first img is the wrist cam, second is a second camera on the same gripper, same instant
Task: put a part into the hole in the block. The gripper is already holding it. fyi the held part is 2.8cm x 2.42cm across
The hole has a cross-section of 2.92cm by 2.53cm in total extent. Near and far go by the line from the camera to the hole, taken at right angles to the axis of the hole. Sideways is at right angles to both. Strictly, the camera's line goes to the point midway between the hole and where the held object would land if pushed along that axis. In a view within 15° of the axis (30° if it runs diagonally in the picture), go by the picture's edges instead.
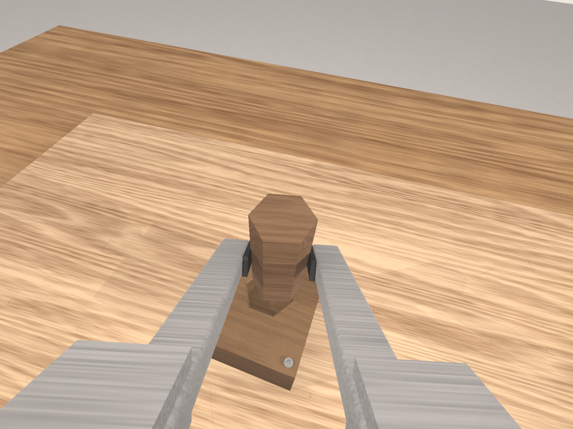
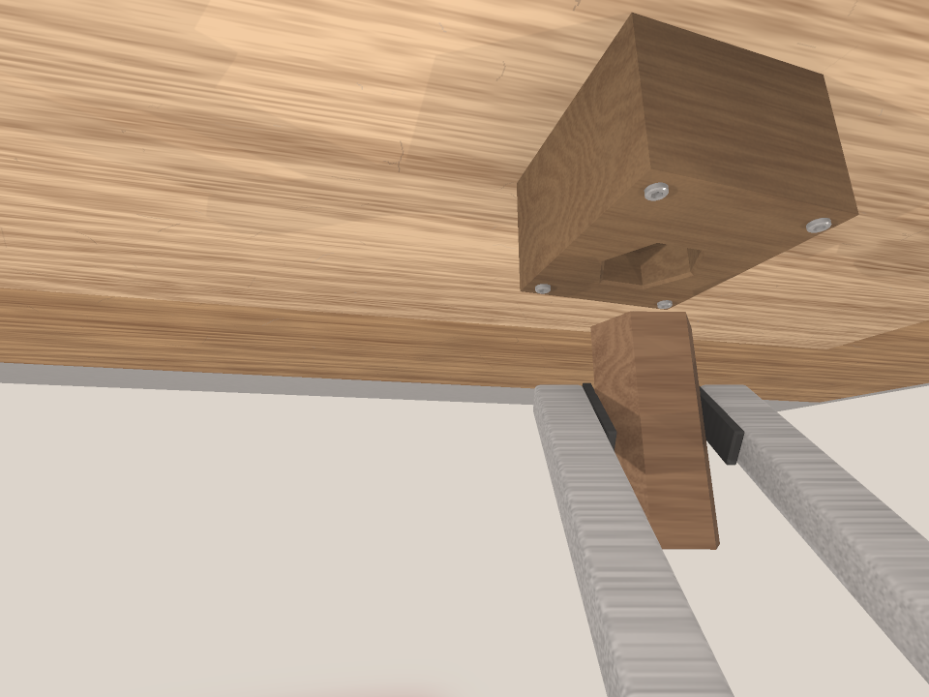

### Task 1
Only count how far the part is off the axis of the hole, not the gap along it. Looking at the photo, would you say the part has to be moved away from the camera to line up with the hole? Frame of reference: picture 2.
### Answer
Yes
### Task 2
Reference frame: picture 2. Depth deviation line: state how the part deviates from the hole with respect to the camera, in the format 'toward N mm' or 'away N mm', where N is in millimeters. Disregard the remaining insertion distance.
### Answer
toward 3 mm
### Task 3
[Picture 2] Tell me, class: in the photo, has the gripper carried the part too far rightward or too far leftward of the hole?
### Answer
It has carried it too far leftward.
